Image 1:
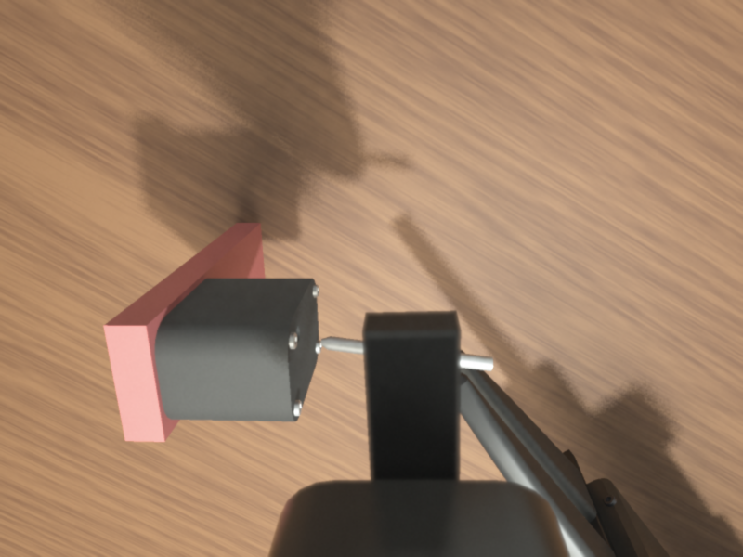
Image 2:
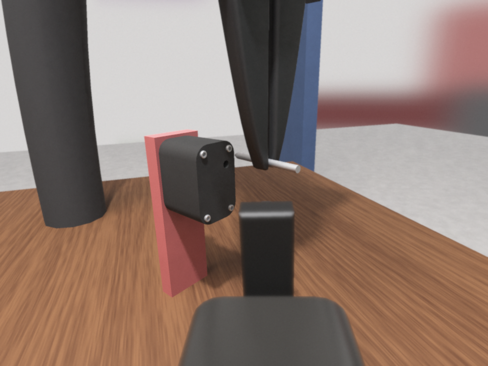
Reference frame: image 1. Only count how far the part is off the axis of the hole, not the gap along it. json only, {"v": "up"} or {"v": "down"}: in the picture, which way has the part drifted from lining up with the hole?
{"v": "down"}
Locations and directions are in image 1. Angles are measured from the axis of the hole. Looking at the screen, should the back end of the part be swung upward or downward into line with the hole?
upward
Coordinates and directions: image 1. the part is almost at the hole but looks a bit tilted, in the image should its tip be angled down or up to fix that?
its tip should be angled down.
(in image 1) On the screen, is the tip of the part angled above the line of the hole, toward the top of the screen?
Yes
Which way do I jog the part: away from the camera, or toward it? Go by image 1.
away
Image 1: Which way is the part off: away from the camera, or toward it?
toward
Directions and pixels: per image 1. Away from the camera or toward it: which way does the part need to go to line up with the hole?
away
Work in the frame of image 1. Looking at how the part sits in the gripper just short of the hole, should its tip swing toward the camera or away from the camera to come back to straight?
Its tip should swing 3.1° away from the camera.
